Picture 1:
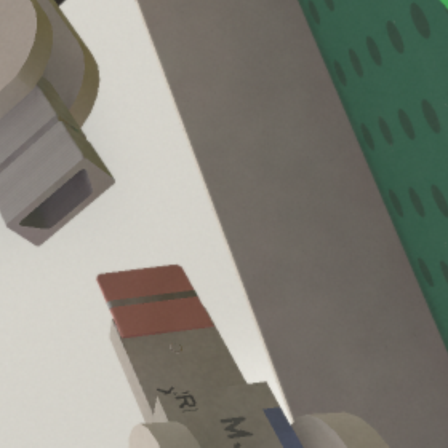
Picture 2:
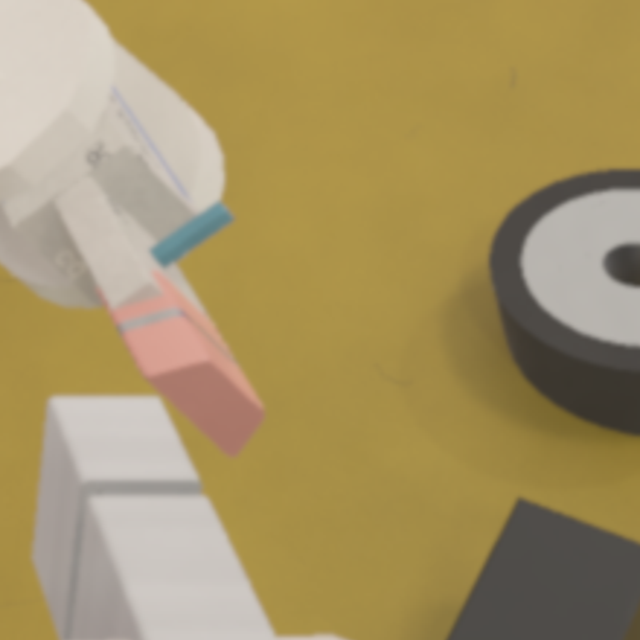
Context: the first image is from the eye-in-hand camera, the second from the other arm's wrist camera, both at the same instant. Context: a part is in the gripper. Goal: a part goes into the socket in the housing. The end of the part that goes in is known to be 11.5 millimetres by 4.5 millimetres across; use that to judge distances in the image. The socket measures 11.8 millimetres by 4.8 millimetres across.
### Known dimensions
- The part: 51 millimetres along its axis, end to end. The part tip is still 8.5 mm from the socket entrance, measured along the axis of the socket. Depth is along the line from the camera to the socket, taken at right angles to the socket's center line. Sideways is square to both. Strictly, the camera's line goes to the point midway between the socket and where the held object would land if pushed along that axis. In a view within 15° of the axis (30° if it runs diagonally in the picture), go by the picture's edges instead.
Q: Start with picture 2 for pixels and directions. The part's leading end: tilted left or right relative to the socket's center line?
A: right
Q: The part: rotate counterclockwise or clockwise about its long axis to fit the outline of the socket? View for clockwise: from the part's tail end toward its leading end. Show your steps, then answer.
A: Across its leading end, its midline runs from [189, 420] to [238, 387]
Matched to the socket, that would run from [184, 405] to [243, 402]
So it's rolled about 42° clockwise
=> counterclockwise
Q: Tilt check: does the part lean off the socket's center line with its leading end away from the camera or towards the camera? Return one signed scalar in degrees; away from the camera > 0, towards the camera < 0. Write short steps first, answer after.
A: Leading end at [213, 403]
20 mm back along its center line: [115, 234]
If it were straight, that would be at [130, 246]
The difference has a component of 17.7 px towards the camera
At about 10.08 px/mm, that's 17.7 / 10.08 = 1.8 mm
Its tail end leans asin(1.8 / 20) = 5° that way, so its leading end points away from the camera
=> 5
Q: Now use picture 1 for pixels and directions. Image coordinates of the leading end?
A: [136, 280]
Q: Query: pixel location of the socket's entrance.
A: [60, 203]
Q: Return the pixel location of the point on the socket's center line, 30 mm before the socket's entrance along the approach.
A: [170, 395]
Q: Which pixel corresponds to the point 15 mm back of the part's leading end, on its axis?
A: [183, 377]
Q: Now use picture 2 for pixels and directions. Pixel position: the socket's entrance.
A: [95, 482]
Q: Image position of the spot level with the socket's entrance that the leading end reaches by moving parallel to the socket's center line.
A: [257, 485]
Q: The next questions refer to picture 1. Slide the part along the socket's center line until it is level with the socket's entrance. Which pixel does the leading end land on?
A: [108, 234]
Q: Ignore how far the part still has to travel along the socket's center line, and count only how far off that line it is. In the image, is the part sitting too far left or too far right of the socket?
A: Right
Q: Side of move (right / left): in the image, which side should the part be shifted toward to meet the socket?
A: Left
